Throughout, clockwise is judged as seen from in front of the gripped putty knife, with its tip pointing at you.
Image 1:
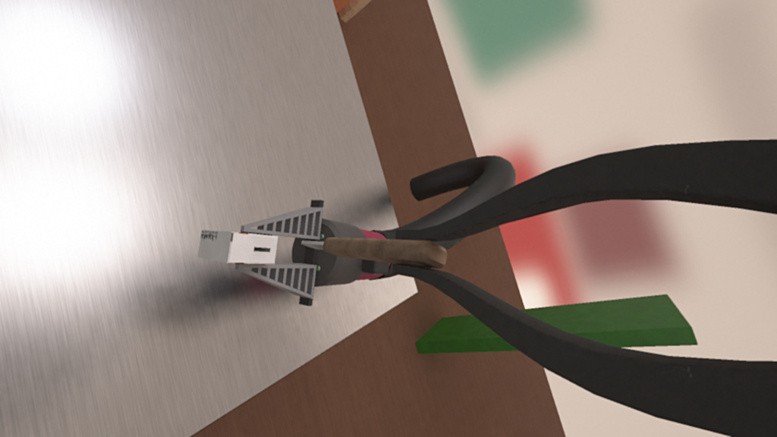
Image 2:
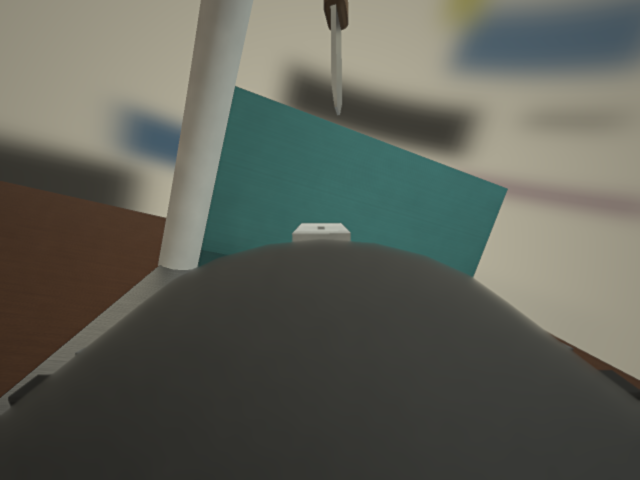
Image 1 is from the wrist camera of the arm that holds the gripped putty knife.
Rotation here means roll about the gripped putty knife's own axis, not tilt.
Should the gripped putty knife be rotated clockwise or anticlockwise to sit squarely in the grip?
clockwise
